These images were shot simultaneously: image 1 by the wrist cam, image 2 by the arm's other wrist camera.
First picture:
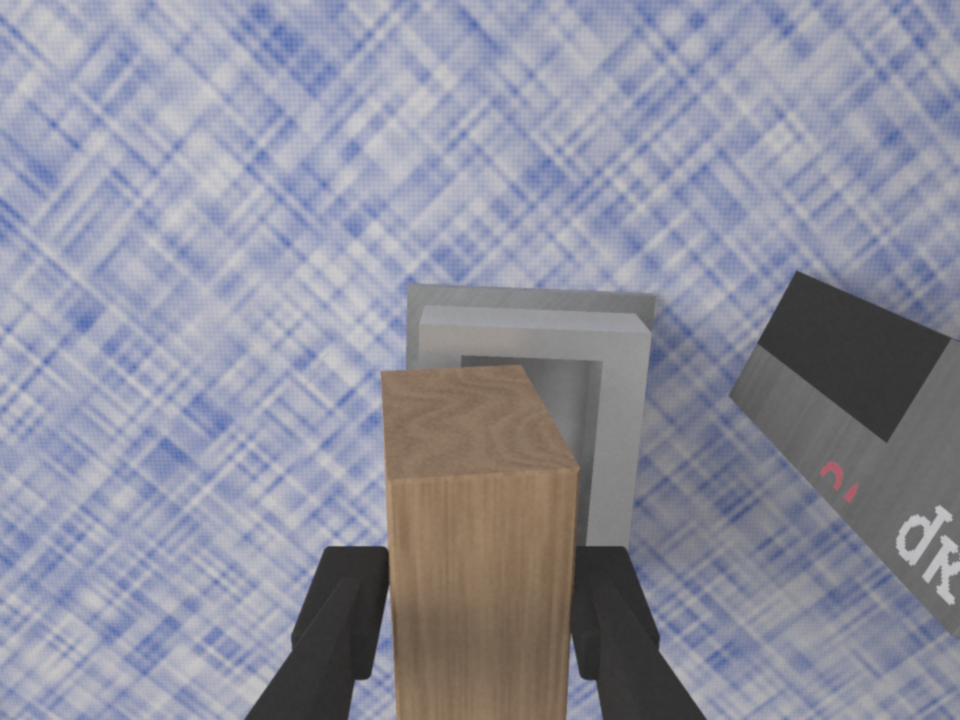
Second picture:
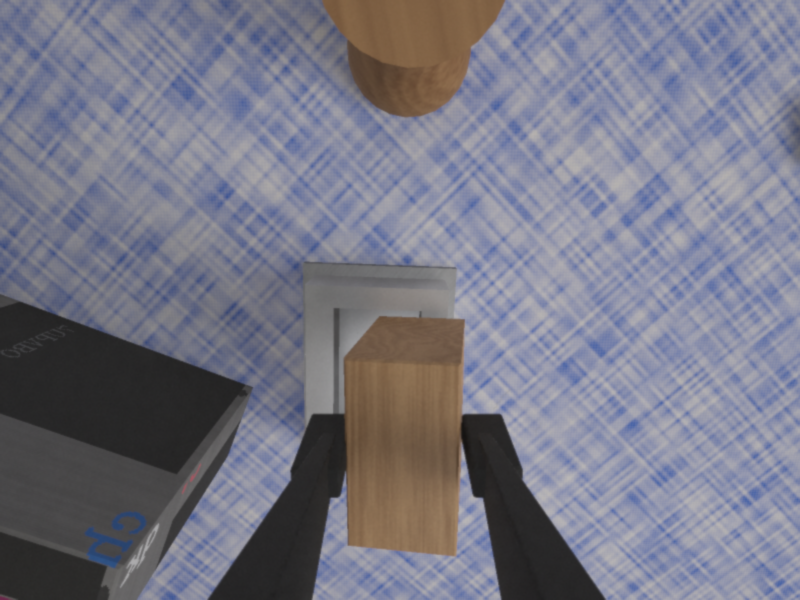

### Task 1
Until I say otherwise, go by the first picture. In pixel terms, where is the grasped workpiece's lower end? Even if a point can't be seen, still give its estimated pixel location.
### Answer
(452, 480)
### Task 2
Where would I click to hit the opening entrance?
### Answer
(524, 472)
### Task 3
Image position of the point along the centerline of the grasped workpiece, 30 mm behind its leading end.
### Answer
(475, 581)
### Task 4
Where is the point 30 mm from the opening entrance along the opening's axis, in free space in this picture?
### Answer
(535, 561)
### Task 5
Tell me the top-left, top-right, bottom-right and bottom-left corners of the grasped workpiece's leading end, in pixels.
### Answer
(383, 372), (517, 366), (512, 575), (392, 584)
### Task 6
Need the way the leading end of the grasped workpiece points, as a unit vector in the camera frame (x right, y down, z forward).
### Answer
[-0.14, -0.33, 0.93]
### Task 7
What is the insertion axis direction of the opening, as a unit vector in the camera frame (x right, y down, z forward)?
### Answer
[0.01, -0.29, 0.96]
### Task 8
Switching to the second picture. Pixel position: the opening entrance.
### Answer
(375, 382)
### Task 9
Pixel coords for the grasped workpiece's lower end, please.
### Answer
(421, 390)
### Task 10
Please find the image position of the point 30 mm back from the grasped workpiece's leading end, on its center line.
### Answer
(406, 440)
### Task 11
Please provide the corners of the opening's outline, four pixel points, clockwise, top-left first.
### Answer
(333, 308), (421, 311), (414, 450), (333, 448)
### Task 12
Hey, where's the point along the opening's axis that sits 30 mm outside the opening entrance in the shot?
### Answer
(368, 434)
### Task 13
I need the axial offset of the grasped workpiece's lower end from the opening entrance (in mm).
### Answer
4.5 mm
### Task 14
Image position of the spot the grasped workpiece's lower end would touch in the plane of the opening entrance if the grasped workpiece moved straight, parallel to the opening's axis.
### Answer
(420, 383)
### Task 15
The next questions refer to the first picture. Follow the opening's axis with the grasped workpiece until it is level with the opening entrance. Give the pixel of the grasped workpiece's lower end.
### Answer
(453, 469)
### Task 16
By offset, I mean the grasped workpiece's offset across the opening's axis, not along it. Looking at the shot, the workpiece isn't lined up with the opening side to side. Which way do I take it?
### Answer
Right
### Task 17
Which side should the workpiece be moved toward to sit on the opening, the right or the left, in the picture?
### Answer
right
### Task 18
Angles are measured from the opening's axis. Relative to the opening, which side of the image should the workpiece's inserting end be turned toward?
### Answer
Right
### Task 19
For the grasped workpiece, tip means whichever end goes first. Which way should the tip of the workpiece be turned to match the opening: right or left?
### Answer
Right
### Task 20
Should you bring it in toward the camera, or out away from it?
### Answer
Out away from it
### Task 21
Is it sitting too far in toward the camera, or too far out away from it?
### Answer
Too far in toward the camera
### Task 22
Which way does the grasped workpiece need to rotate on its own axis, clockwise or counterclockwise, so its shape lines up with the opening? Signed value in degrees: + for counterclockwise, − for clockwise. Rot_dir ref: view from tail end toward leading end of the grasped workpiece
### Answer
-2.3
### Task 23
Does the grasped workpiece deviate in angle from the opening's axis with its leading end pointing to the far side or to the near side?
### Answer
near side
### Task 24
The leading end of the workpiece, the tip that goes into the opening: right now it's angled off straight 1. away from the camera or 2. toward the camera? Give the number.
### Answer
2
